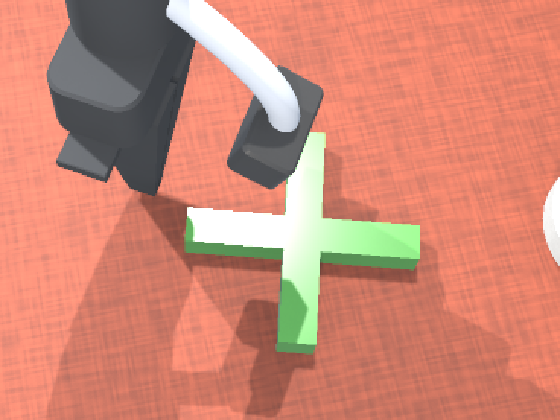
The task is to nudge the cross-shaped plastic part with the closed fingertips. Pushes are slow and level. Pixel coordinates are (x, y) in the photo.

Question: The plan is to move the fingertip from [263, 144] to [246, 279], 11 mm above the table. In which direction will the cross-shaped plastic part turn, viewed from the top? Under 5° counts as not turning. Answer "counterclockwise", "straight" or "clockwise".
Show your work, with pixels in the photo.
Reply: In the photo, it goes mostly down.
The center of mass is at [301, 238].
The push's line passes left of the center of mass.
Pushing down, left of the center of mass, turns it counterclockwise.
Answer: counterclockwise
